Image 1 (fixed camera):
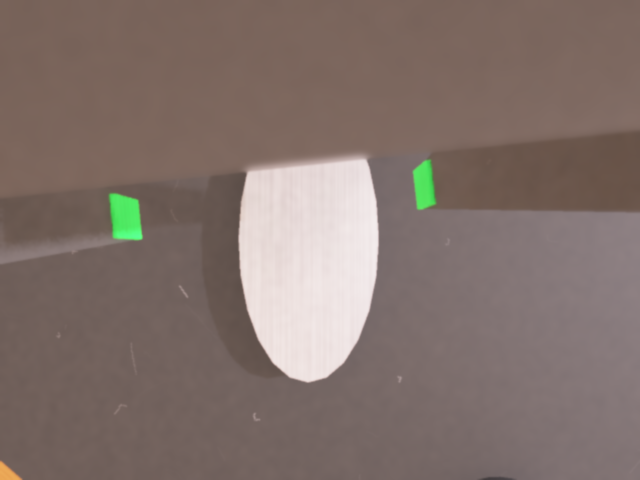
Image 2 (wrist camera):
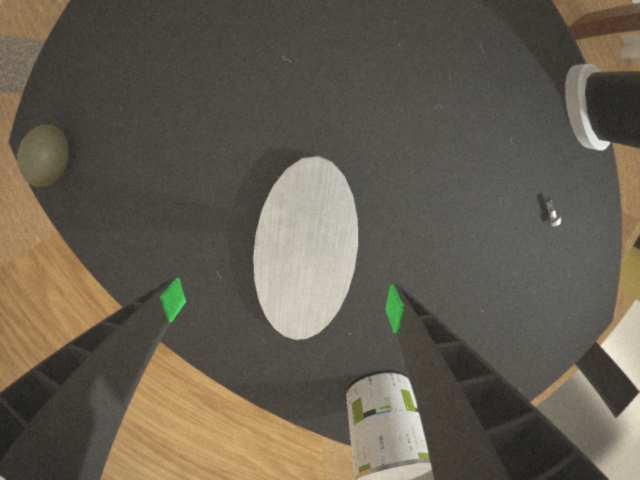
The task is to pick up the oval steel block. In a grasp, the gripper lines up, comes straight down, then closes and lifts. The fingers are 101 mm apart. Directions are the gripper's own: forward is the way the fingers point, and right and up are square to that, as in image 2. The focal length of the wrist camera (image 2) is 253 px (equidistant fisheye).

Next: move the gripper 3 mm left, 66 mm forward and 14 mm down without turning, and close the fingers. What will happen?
It's held firmly, and lifts cleanly.
